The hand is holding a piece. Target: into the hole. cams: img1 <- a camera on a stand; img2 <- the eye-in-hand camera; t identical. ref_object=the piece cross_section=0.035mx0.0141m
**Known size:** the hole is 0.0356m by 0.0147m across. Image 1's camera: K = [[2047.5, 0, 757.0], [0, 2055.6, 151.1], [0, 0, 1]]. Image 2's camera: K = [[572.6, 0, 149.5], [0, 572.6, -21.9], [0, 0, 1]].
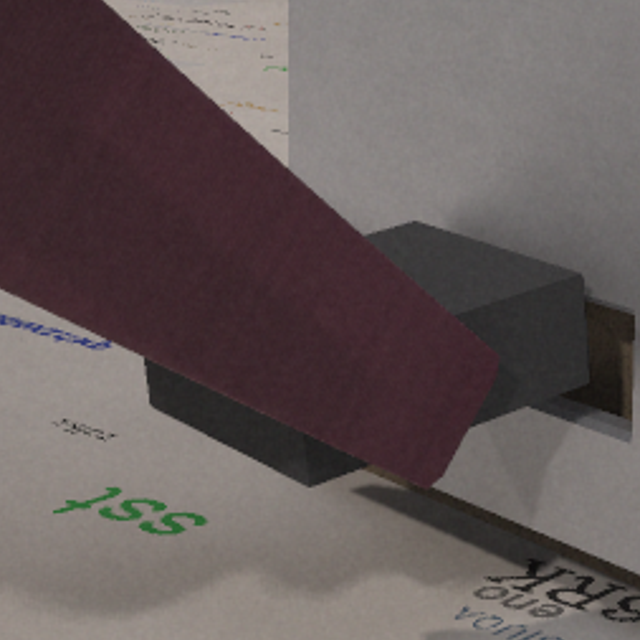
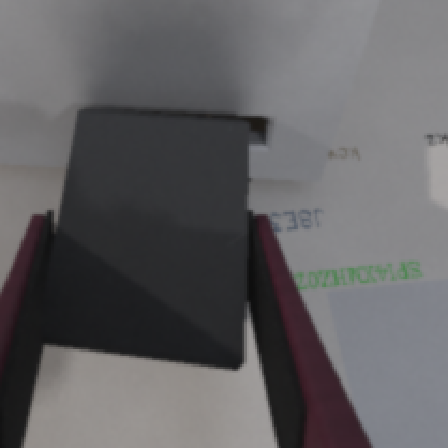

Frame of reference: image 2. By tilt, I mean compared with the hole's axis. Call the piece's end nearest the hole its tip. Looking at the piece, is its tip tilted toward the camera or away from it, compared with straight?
toward
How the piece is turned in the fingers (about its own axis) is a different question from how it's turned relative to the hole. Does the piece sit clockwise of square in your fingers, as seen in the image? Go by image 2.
No
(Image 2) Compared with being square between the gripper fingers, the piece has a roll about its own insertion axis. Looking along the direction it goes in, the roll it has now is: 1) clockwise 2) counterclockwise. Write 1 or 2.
2
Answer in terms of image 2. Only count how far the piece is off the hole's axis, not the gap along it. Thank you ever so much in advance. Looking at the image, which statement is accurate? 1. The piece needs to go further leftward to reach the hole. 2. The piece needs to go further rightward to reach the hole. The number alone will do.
2
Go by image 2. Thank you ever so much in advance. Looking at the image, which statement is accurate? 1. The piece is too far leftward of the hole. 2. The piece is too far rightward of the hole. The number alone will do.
1
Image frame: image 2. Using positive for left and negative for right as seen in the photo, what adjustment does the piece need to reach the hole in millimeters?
-5 mm
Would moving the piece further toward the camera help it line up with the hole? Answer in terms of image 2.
No
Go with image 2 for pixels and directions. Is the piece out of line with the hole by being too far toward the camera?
Yes
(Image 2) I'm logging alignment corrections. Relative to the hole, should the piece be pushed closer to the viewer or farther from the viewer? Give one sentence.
It should be pushed farther from the viewer.
